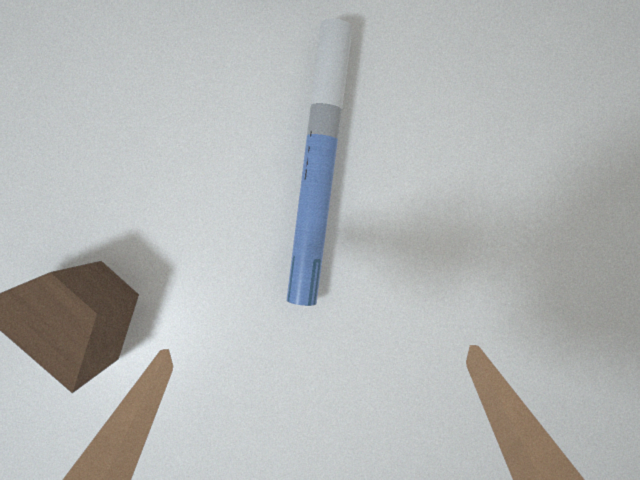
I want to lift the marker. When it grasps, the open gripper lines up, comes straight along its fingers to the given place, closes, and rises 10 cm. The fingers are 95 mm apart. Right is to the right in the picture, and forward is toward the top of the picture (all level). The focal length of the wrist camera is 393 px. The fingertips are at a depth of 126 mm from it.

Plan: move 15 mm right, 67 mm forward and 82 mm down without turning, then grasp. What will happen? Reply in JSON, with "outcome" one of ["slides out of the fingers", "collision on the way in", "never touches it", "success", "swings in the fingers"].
{"outcome": "success"}
